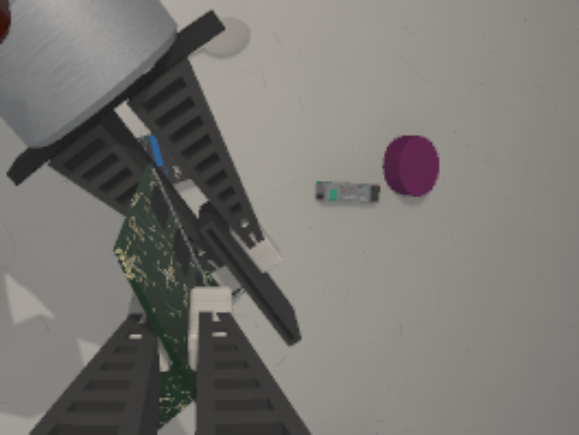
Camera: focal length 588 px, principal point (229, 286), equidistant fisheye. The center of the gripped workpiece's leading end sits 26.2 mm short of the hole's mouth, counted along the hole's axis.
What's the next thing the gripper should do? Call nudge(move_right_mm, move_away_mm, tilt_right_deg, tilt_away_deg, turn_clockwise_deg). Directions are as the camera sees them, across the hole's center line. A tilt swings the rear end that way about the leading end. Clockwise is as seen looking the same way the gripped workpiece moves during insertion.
nudge(20.4, 29.2, 0, 1, -13)

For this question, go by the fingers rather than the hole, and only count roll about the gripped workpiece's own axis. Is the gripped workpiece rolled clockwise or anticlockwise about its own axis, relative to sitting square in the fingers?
anticlockwise

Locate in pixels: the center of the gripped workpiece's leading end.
(187, 245)

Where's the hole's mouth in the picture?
(253, 287)

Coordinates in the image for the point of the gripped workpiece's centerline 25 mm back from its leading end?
(184, 282)

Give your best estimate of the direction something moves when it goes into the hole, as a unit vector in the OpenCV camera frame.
[-0.03, -0.46, 0.89]

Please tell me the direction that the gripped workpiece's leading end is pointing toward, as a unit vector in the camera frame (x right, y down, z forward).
[-0.03, -0.45, 0.89]

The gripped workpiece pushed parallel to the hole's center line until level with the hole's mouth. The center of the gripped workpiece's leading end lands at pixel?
(190, 214)
